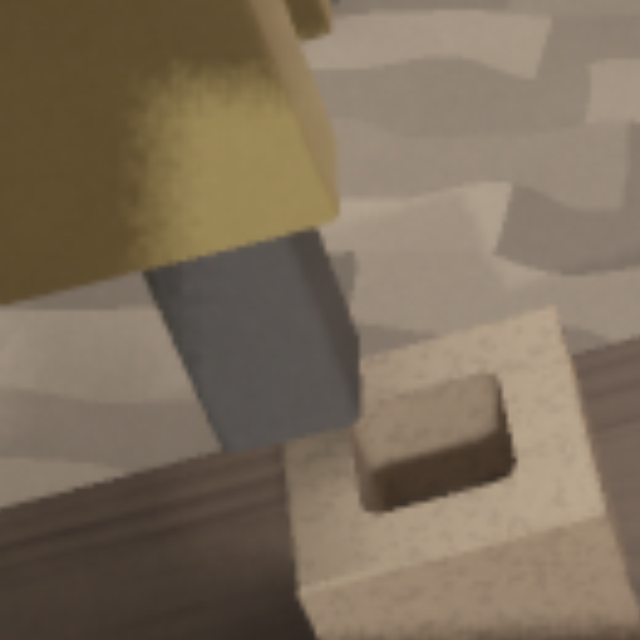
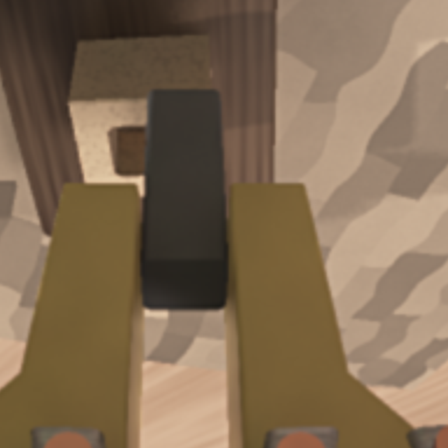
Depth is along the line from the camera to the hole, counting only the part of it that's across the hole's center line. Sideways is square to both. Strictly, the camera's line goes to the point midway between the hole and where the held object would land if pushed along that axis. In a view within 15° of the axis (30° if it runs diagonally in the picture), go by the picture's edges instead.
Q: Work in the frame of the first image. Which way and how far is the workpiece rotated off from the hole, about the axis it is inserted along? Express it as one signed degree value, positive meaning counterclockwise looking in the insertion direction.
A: -3°
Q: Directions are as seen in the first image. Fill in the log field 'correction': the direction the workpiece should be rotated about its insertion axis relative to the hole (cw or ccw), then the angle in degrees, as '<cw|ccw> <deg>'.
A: ccw 3
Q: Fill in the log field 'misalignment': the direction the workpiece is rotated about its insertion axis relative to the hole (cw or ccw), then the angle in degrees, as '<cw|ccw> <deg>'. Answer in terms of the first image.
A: cw 3
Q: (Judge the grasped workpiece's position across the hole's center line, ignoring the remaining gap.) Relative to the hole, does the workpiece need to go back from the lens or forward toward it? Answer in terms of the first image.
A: Forward toward the lens, 8 mm.
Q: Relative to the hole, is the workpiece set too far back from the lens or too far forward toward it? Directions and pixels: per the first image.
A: Too far back from the lens, 8 mm.
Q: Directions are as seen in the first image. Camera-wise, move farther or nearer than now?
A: Nearer
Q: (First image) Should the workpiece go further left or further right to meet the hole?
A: right
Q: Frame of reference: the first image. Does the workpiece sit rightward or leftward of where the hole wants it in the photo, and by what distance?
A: Leftward, 8 mm
